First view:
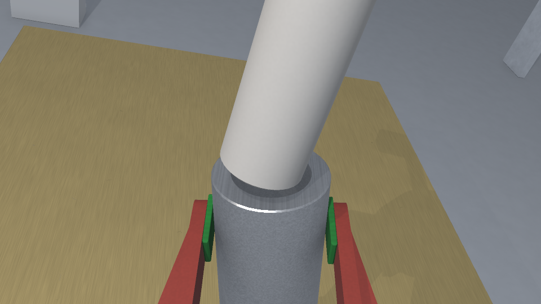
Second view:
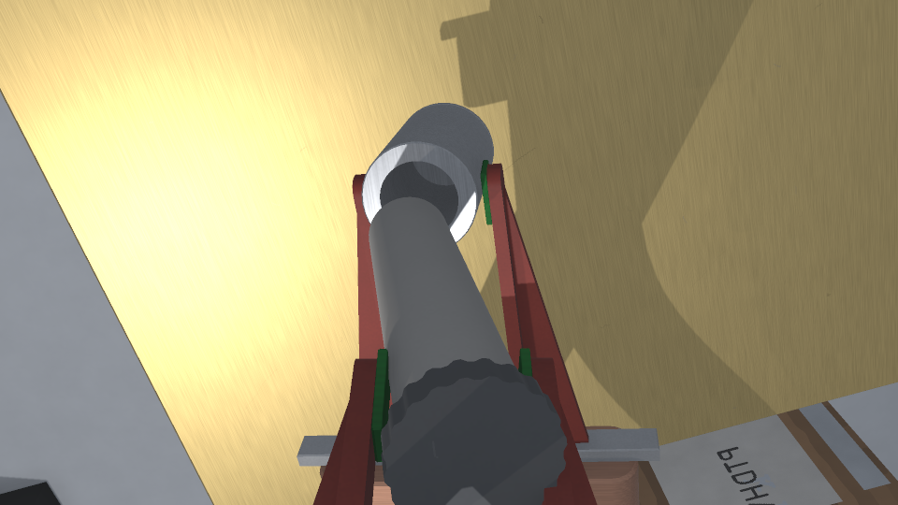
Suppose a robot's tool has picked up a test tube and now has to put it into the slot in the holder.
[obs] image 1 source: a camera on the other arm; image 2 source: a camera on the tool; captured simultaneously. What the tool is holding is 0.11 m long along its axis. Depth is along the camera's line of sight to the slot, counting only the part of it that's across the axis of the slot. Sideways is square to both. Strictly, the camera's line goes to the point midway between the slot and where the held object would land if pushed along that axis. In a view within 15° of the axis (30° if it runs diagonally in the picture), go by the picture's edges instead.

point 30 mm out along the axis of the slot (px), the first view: [273, 71]
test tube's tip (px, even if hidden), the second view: [408, 234]
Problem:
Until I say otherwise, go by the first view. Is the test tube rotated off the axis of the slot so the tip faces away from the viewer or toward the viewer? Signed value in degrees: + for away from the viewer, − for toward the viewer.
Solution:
-1
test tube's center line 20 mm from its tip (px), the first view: [285, 97]
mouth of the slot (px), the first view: [271, 171]
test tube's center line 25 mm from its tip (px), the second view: [417, 264]
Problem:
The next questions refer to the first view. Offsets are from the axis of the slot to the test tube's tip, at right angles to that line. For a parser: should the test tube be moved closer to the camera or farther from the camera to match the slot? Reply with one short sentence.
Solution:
It should be moved farther from the camera.
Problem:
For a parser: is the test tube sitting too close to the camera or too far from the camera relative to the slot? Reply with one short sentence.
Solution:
It is too close to the camera.
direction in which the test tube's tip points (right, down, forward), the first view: [-0.29, 0.80, 0.52]
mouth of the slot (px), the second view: [418, 199]
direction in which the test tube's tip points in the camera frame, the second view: [-0.14, -0.32, 0.94]
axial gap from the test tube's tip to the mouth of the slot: 0.75 cm
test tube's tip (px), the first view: [260, 165]
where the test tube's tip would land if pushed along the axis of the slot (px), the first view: [260, 188]
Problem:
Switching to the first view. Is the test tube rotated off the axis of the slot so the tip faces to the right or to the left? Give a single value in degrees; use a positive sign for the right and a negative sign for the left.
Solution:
-16
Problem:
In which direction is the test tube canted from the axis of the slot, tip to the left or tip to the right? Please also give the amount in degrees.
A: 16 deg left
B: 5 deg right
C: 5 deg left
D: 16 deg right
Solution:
A
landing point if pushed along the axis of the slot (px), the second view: [413, 225]
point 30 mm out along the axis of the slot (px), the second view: [397, 238]
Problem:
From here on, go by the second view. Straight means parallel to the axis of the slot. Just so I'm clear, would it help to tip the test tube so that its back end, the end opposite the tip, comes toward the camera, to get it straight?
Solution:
No
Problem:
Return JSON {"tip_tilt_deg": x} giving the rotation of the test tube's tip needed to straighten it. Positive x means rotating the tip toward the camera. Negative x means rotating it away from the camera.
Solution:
{"tip_tilt_deg": 10}
